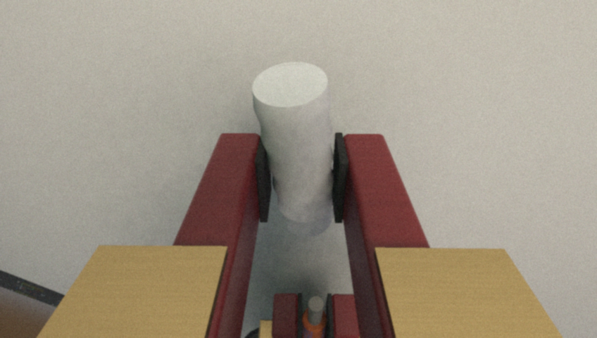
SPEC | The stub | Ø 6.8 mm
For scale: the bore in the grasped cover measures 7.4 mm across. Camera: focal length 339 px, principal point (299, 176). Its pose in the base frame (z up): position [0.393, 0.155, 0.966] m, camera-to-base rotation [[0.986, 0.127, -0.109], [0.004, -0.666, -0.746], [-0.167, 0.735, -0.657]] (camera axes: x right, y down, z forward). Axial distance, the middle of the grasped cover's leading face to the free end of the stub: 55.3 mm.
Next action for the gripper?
Tilt the grasped cover's tail end 5 degrees to the right, pivoting on its leading end. Shift the grasped cover 5.5 mm to the right and 10.1 mm toward the viewer. Then push it straight on.
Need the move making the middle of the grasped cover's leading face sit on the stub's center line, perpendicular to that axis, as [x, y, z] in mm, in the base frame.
[6.2, -0.2, 9.6]
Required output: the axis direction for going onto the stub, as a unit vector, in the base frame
[0.00, -1.00, -0.02]
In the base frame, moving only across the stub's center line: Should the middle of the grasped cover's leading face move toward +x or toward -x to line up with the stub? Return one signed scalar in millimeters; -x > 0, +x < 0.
-6.2
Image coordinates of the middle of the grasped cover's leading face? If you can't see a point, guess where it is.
(308, 215)
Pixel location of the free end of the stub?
(316, 303)
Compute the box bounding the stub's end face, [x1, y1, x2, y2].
[308, 296, 323, 311]
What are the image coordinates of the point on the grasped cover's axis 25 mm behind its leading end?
(301, 168)
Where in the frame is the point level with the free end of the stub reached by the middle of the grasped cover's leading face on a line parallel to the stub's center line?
(305, 281)
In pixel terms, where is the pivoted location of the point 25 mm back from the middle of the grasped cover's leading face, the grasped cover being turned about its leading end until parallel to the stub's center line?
(309, 167)
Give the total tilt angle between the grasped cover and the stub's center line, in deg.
6
